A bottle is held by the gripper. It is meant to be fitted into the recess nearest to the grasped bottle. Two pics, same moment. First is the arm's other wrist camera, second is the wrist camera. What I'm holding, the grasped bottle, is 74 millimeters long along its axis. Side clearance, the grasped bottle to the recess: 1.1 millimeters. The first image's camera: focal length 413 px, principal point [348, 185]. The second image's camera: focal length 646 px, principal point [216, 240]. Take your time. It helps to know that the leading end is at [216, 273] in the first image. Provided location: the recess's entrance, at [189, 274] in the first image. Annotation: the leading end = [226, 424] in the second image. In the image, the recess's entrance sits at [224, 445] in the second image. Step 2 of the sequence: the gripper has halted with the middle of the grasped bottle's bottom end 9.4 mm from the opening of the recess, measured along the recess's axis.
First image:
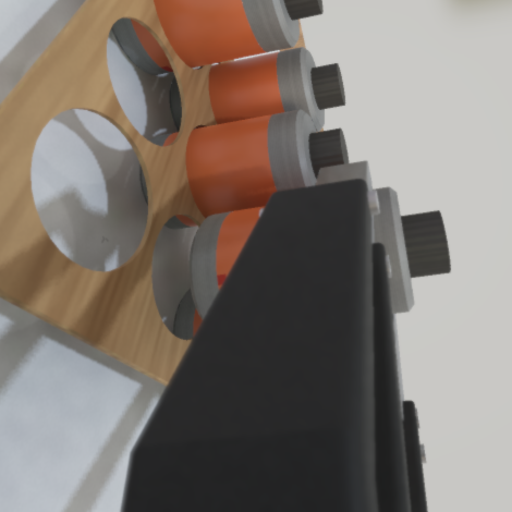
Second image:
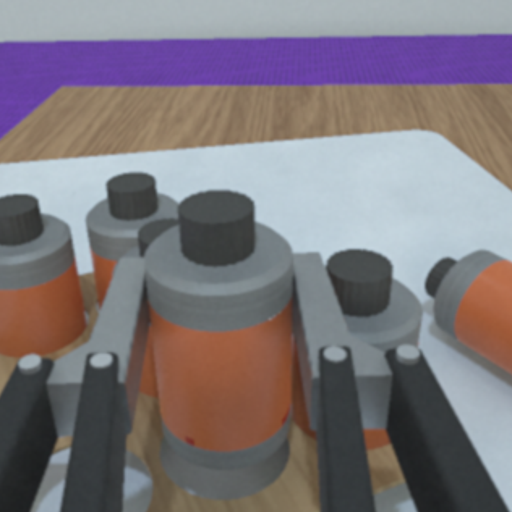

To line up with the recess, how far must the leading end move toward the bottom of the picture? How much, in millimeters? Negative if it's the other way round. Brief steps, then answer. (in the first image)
Leading end at [216, 273], recess at [189, 274]
Gap along the axis ≈ 9.4 mm
Pushed straight in, it lands at [189, 277]
Its miss has a component of 2.6 px toward the bottom of the picture
Scale that way ≈ 3.06 px/mm
Offset = 2.6 / 3.06 = 0.8 mm
=> -0.8

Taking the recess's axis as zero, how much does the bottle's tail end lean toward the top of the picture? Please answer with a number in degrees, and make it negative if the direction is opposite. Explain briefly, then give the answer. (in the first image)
Leading end at [216, 273]
50 mm back along its center line: [366, 252]
If it were straight, that would be at [366, 252]
The difference has a component of 0.0 px toward the top of the picture
At about 3.22 px/mm, that's 0.0 / 3.22 = 0.0 mm
Its tail end leans asin(0.0 / 50) = 0° that way
=> 0

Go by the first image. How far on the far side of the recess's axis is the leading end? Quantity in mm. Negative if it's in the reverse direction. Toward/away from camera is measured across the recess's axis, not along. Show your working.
The first image: leading end at [216, 273], recess at [189, 274]
The second image: leading end at [226, 424], recess at [224, 445]
Let g be the gap along the axis, d the offset away from the first image's camera, and s the offset downward in the first image
s ≈ 0.8 mm
In the first image it looks 8.3 mm out along the axis: 0.87 g + 0.48 d = 8.3
In the second image it looks 0.8 mm across the axis (right is positive): 0.61 d + 0.79 s = 0.8
Solving: g = 9.4 mm, d = 0.3 mm
=> +0.3

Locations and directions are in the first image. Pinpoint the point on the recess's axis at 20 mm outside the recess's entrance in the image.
[246, 266]

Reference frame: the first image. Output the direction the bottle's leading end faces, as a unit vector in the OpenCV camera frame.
[-0.98, 0.16, 0.12]

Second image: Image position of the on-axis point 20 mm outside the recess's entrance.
[222, 397]

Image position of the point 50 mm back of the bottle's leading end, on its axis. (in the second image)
[219, 287]

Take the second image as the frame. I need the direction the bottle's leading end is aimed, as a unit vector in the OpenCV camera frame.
[0.04, 0.87, 0.49]

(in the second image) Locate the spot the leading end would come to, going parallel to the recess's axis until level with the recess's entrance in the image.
[227, 446]
